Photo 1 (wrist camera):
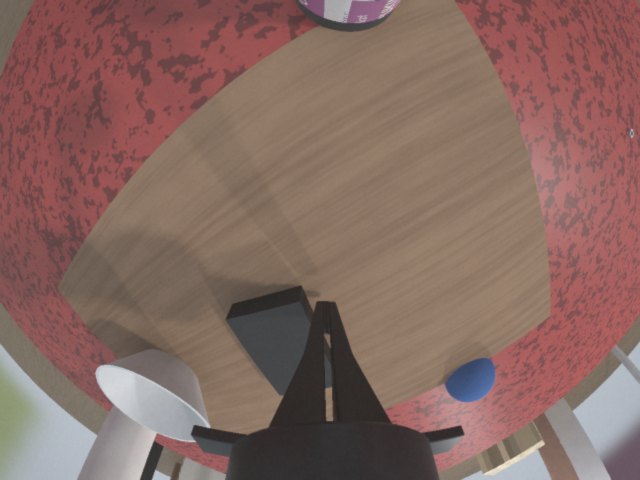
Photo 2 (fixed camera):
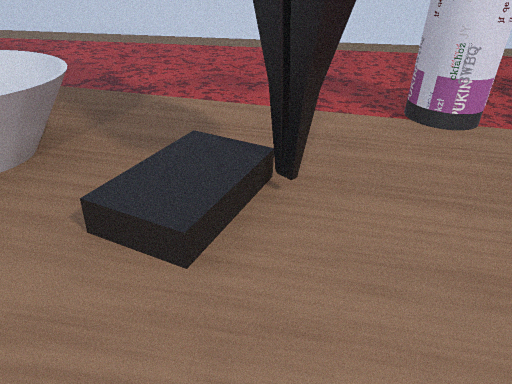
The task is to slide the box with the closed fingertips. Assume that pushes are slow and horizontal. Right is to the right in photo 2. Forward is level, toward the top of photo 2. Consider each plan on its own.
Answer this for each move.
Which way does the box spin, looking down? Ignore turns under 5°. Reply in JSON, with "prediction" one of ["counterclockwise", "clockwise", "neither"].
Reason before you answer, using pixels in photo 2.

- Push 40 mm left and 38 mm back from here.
Center of mass: [190, 185]
Path: [286, 175] to [214, 208]
Looking along the push, its line passes 28 mm left of the center of mass.
Pushing on the left turns it clockwise.
Answer: {"prediction": "clockwise"}

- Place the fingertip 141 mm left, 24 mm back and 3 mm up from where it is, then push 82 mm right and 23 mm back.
Center of mass: [190, 185]
Path: [31, 183] to [175, 211]
Looking along the push, its line passes 31 mm right of the center of mass.
Pushing on the right turns it counterclockwise.
Answer: {"prediction": "counterclockwise"}

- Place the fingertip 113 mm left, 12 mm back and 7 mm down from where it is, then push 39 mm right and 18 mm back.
Center of mass: [190, 185]
Path: [94, 188] to [154, 207]
Looking along the push, its line passes 21 mm right of the center of mass.
Pushing on the right turns it counterclockwise.
Answer: {"prediction": "counterclockwise"}

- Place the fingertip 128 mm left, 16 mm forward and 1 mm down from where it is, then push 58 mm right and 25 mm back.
Center of mass: [190, 185]
Path: [84, 158] to [168, 180]
The line of the push goes through the center of mass.
That leaves almost no lever to turn it.
Answer: {"prediction": "neither"}

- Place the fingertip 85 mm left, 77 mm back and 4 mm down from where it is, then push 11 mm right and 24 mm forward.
Center of mass: [190, 185]
Path: [105, 260] to [143, 229]
The line of the push goes through the center of mass.
That leaves almost no lever to turn it.
Answer: {"prediction": "neither"}
